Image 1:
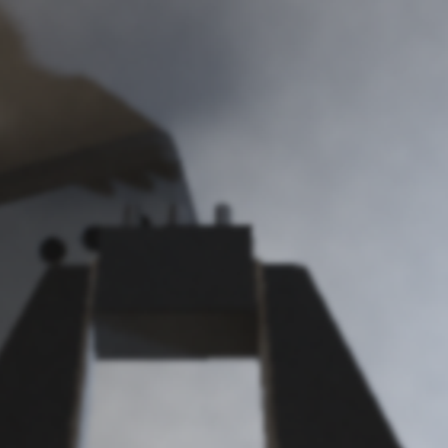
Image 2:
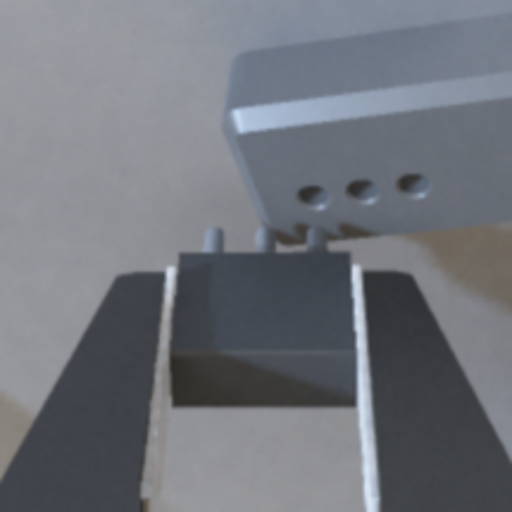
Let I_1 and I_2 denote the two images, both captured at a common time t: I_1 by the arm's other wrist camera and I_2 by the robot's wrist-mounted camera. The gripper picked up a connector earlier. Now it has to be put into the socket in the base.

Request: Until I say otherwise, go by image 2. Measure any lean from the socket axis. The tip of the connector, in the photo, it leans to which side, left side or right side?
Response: left
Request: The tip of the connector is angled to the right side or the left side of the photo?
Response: It is angled to the left side.
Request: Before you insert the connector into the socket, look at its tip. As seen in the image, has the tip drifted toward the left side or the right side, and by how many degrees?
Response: The left side, 4 degrees
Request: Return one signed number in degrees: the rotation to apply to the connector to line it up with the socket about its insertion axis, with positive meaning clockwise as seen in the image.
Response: -14
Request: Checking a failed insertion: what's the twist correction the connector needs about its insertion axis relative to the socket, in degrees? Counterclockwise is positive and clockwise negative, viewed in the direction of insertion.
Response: 14°
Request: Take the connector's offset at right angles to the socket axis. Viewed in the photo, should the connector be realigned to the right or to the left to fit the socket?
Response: Right
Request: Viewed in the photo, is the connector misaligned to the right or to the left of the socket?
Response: Left
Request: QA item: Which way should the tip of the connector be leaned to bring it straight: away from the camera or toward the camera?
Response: The tip should be leaned 17° toward the camera.
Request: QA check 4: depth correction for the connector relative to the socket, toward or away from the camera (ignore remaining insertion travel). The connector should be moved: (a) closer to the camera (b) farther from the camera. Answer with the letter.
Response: a
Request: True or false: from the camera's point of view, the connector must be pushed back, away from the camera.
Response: False
